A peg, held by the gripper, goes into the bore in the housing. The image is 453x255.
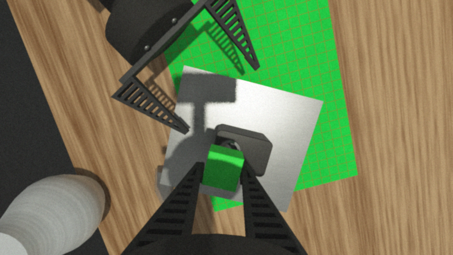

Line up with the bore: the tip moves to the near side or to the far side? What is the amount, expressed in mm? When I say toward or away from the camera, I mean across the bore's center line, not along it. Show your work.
Tip at x=224, y=151, bore at x=229, y=150
Gap along the axis ≈ 7.1 mm
Pushed straight in, it lands at x=224, y=149
Its miss has a component of 1.8 px to the near side
Scale that way ≈ 0.99 px/mm
Offset = 1.8 / 0.99 = 1.8 mm
Final answer: 1.8 mm to the far side
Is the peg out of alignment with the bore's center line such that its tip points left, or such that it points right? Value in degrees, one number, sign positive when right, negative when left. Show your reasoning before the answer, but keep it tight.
Tip at x=224, y=151
50 mm back along its center line: x=222, y=170
If it were straight, that would be at x=223, y=172
The difference has a component of 1.2 px left
At about 1.43 px/mm, that's 1.2 / 1.43 = 0.8 mm
Its rear end leans asin(0.8 / 50) = 1° that way, so its tip points right
Final answer: 1
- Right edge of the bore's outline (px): x=237, y=150
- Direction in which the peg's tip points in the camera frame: [0.01, -0.15, 0.99]
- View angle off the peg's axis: 15°
